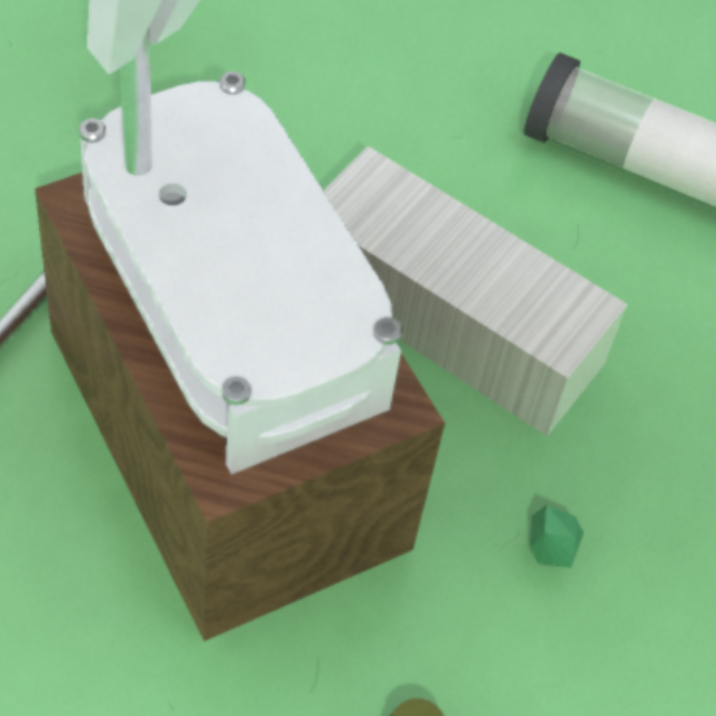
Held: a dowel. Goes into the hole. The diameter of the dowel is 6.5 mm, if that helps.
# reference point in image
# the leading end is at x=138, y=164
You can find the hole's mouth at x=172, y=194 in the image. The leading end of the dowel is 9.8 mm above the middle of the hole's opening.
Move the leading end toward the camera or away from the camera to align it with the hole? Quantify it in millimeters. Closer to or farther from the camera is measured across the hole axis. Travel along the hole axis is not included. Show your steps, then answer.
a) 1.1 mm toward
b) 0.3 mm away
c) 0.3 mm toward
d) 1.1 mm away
Leading end at x=138, y=164, hole at x=172, y=194
Gap along the axis ≈ 9.8 mm
Pushed straight in, it lands at x=139, y=191
Its miss has a component of 3.8 px away from the camera
Scale that way ≈ 3.38 px/mm
Offset = 3.8 / 3.38 = 1.1 mm
Answer: a

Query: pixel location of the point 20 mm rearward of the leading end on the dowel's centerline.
x=136, y=107

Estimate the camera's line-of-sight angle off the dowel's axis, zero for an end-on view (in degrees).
39

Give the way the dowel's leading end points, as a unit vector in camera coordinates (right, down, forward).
[-0.03, 0.57, 0.82]

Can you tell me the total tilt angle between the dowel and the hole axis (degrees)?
0
